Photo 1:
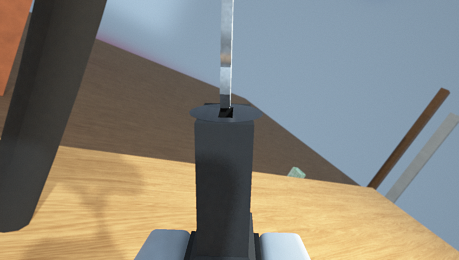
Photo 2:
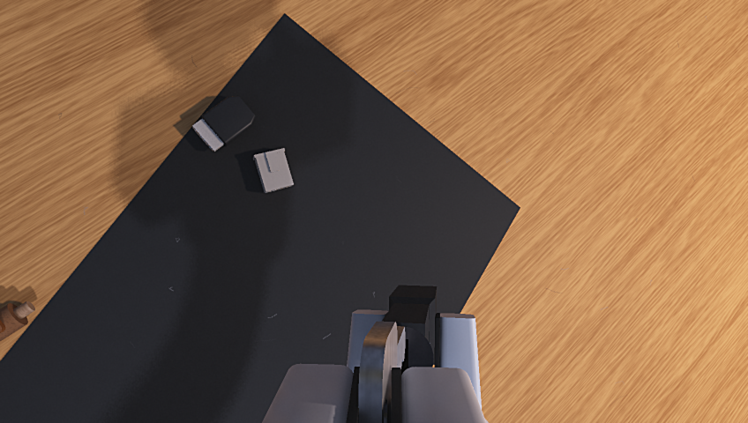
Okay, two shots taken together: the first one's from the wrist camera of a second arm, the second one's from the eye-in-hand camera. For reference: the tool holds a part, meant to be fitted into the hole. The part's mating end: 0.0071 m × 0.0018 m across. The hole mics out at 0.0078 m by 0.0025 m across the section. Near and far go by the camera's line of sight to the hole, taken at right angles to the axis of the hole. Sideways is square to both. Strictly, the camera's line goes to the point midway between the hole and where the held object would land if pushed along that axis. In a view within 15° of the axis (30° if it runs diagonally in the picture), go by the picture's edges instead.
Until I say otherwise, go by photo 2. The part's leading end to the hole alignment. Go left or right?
Right
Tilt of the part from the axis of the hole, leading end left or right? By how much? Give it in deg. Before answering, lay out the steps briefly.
Leading end at (401, 340)
30 mm back along its center line: (383, 389)
If it were straight, that would be at (381, 388)
The difference has a component of 1.8 px right
At about 6.9 px/mm, that's 1.8 / 6.9 = 0.3 mm
Its back end leans asin(0.3 / 30) = 1° that way, so its leading end points left
Answer: 1° left
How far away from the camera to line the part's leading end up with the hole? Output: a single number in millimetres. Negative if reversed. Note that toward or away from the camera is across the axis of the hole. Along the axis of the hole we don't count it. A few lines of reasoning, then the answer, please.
Photo 2: leading end at (401, 340), hole at (402, 357)
Photo 1: leading end at (225, 106), hole at (226, 112)
Let g be the gap along the axis, d the offset away from photo 2's camera, and s the offset to the right in photo 2
s ≈ -1.5 mm
In photo 2 it looks -3.2 mm out along the axis: 0.28 g + 0.96 d + 0.03 s = -3.2
In photo 1 it looks 1.1 mm out along the axis: 0.97 g - 0.23 d - 0.09 s = 1.1
Solving: g = 0.2 mm, d = -3.3 mm
Answer: 3.3
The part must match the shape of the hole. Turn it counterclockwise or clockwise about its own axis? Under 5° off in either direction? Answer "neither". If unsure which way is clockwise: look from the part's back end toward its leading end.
neither
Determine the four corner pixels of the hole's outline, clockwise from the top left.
(396, 338), (408, 339), (408, 376), (396, 375)
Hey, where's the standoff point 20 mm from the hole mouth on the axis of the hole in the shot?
(391, 390)
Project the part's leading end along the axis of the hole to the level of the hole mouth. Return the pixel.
(401, 340)
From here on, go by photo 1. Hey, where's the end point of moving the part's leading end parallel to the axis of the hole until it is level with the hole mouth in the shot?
(225, 107)
